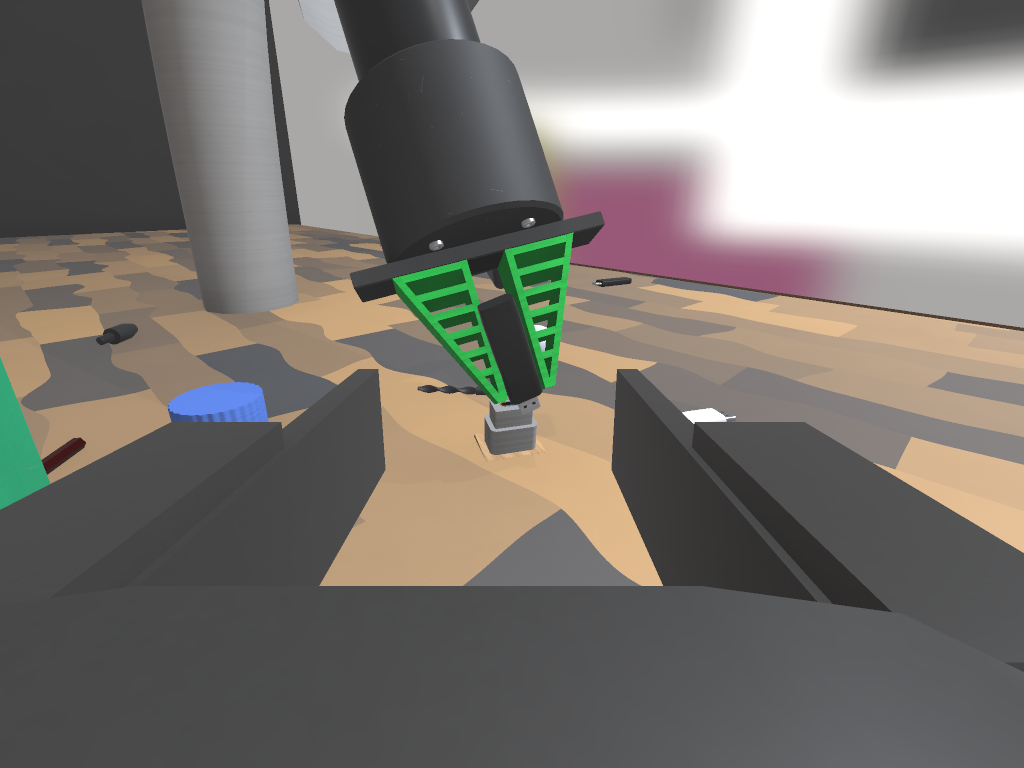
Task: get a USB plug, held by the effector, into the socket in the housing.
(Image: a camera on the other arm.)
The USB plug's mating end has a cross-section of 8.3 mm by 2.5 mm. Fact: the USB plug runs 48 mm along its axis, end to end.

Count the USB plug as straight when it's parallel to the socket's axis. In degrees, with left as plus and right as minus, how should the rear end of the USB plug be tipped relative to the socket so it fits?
-18°
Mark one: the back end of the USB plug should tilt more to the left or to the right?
right
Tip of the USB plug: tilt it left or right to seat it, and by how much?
Left by 18°
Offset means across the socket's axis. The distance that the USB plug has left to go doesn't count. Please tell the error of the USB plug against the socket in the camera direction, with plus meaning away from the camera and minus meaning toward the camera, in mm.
-6.6 mm
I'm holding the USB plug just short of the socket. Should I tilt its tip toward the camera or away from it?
Toward the camera.
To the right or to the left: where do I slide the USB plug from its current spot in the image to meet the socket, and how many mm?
To the left, 7.9 mm
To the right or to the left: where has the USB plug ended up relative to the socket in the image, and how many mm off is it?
To the right, 7.9 mm
